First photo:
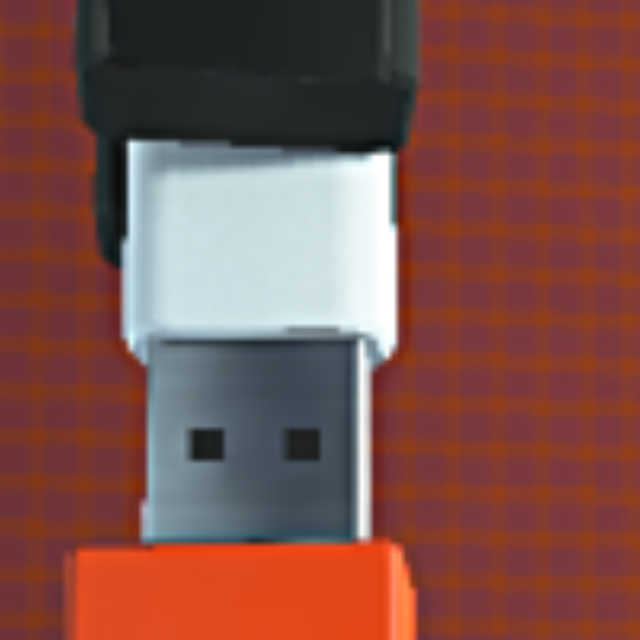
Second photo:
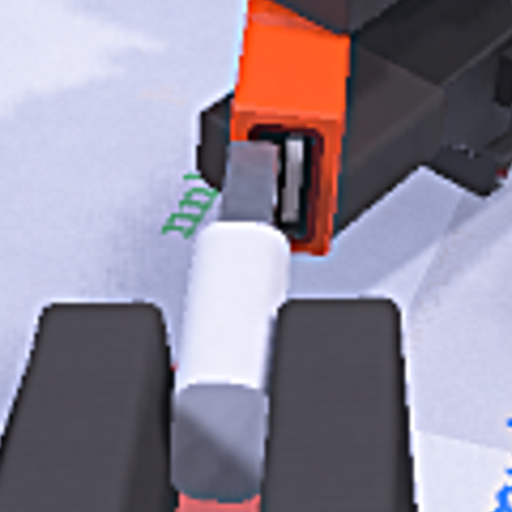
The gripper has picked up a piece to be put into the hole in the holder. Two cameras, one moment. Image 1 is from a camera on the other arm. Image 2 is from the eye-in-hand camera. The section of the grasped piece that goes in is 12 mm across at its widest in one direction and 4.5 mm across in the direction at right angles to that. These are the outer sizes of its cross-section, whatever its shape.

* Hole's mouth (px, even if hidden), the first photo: (246, 567)
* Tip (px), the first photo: (259, 554)
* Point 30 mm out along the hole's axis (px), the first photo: (251, 64)
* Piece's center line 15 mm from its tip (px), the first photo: (260, 302)
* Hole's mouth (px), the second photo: (282, 185)
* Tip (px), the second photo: (252, 191)
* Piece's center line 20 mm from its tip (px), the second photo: (232, 348)
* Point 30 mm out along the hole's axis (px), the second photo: (256, 430)
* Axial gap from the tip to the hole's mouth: 1.5 mm
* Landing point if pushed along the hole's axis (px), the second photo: (253, 180)
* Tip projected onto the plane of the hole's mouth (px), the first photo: (258, 580)

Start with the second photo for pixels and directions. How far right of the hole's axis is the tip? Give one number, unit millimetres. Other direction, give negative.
-2.7

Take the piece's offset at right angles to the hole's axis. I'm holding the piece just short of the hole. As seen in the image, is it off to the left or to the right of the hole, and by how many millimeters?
To the left, 2.7 mm

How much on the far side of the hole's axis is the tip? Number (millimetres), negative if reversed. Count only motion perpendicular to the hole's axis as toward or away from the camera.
-0.2

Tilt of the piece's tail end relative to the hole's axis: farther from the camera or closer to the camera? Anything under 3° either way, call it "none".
none

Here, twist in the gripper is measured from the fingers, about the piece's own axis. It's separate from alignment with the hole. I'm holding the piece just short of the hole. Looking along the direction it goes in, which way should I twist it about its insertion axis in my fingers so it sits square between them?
Counterclockwise

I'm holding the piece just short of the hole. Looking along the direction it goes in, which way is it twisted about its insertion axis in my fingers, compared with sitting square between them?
Clockwise

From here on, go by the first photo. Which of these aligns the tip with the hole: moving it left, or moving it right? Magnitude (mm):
0.7 mm left

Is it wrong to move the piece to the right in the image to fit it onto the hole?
Yes
